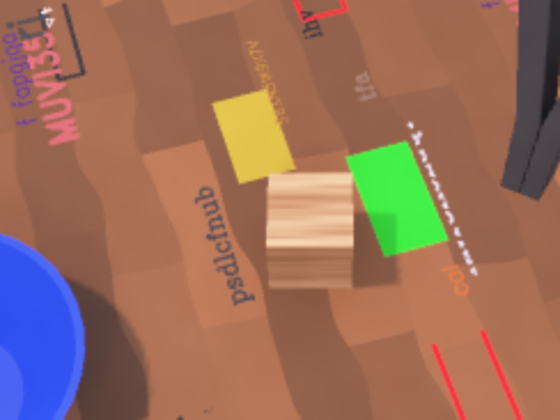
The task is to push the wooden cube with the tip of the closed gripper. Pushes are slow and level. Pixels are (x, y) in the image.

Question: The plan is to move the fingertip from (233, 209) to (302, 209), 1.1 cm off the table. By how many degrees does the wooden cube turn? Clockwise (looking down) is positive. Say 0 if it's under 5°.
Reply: 42
